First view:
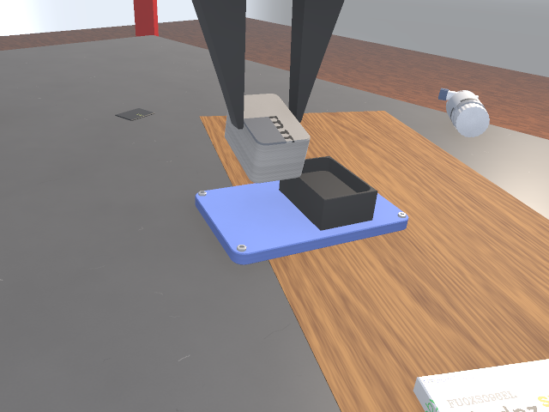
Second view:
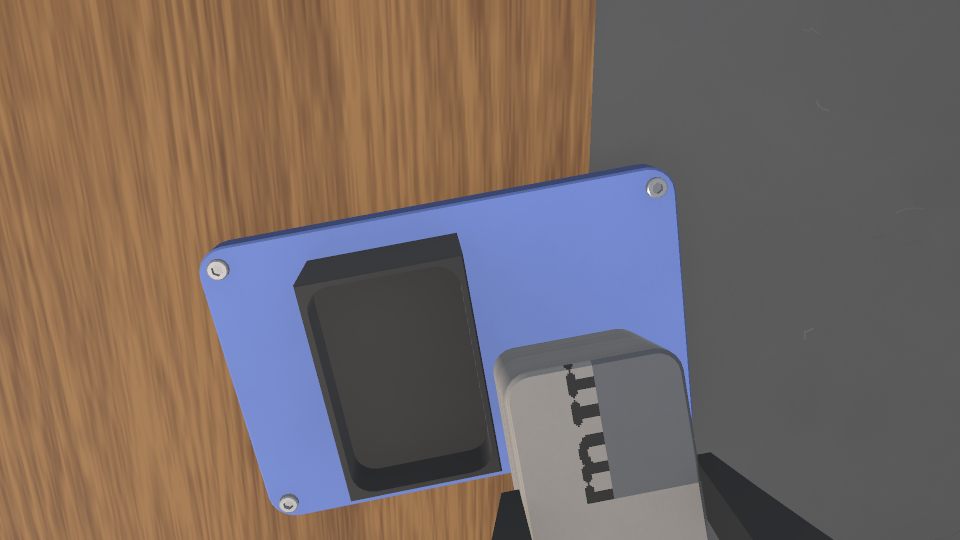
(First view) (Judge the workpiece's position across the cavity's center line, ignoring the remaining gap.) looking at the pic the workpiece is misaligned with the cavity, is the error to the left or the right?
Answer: to the left
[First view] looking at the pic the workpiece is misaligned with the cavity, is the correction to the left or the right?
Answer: to the right
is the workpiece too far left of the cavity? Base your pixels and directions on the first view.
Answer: yes
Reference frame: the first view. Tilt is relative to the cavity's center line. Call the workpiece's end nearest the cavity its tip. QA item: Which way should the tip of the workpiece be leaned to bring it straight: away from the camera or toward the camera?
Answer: The tip should be leaned 12.0° toward the camera.
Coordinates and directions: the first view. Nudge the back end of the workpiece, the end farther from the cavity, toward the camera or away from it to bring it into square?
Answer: Away from it
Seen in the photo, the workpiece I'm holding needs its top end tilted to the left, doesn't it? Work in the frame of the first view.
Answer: Yes
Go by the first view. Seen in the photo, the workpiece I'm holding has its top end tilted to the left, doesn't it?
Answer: No
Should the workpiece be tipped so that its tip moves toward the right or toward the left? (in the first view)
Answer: Its tip should move toward the right.
